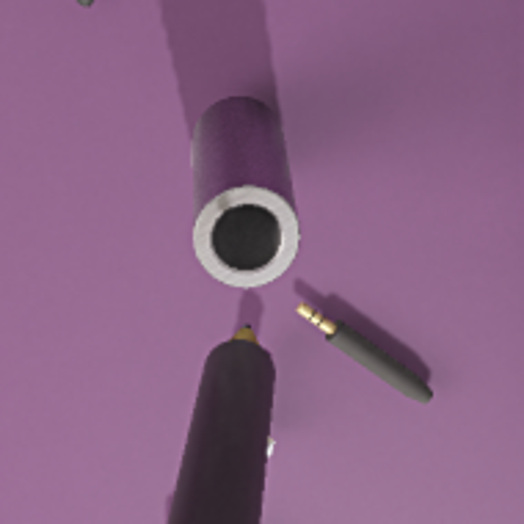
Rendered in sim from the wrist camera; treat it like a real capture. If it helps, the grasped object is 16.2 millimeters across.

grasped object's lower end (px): (247, 326)
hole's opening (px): (247, 239)
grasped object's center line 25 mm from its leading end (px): (240, 367)
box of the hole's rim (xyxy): [212, 205, 281, 271]
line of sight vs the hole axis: 26 degrees
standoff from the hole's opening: 13.5 mm
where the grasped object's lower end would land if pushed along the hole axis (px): (244, 298)

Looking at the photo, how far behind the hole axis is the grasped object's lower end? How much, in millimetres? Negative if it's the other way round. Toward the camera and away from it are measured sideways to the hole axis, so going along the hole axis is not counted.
15.6

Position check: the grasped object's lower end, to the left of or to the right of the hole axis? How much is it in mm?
1.8 mm left

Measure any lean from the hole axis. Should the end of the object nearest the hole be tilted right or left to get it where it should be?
left

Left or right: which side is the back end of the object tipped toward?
Left

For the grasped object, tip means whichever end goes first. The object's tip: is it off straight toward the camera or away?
Away, by 9°.
